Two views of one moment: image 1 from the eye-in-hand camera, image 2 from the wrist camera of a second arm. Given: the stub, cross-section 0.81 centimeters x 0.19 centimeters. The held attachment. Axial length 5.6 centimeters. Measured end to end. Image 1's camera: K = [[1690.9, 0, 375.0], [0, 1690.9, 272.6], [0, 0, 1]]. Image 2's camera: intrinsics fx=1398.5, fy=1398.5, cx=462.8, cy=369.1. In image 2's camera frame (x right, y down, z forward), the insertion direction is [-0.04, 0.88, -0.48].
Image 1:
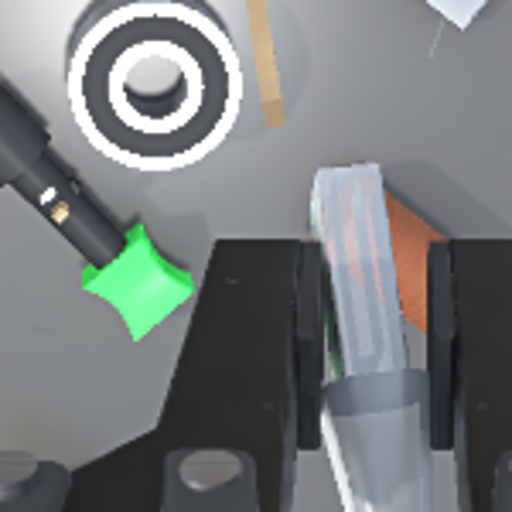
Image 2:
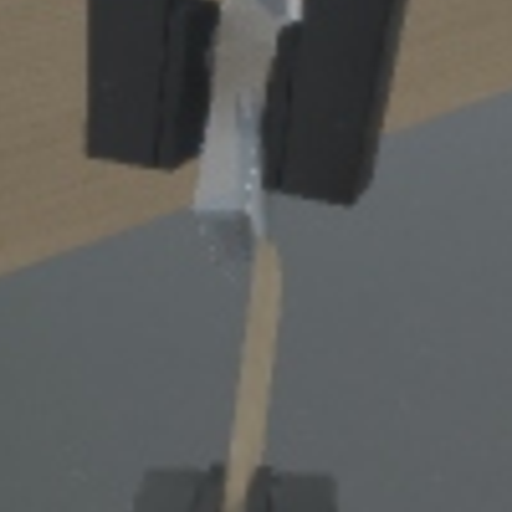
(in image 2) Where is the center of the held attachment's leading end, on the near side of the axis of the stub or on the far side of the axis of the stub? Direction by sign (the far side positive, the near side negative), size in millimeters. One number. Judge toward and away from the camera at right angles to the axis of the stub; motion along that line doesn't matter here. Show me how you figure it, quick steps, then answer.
Image 2: leading end at (231, 240), stub at (270, 263)
Image 1: leading end at (343, 186), stub at (274, 113)
Let g be the gap along the axis, d the offset away from image 2's camera, and s the offset to the right in image 2
s ≈ -4.5 mm
In image 2 it looks 2.0 mm out along the axis: 0.84 g - 0.54 d - 0.01 s = 2.0
In image 1 it looks 8.2 mm out along the axis: 0.95 g + 0.32 d + 0.06 s = 8.2
Solving: g = 6.7 mm, d = 6.7 mm
=> 6.7
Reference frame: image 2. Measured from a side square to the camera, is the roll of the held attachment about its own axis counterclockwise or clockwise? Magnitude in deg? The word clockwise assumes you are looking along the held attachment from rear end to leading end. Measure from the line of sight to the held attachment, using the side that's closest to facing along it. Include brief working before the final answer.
Across its leading end, its midline runs from (204, 239) to (258, 241)
Square to the camera, that would run from (203, 235) to (258, 245)
So it's rolled about 17° clockwise
=> 17° clockwise
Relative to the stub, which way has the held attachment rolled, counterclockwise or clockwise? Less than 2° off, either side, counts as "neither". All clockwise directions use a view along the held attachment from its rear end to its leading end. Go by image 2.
Clockwise
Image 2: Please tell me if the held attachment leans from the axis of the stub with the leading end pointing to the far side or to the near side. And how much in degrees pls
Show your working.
Leading end at (231, 240)
30 mm back along its center line: (264, 27)
If it were straight, that would be at (259, 39)
The difference has a component of 12.9 px to the near side
At about 5.5 px/mm, that's 12.9 / 5.5 = 2.3 mm
Its rear end leans asin(2.3 / 30) = 4° that way, so its leading end points to the far side
=> 4° to the far side
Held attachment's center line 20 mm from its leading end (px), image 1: (370, 380)
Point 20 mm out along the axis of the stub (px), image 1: (306, 312)
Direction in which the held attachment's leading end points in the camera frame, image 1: [-0.14, -0.95, 0.30]
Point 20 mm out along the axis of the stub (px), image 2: (288, 116)
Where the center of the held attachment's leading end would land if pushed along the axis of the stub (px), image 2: (224, 290)
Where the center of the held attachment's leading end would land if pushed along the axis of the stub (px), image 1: (332, 124)
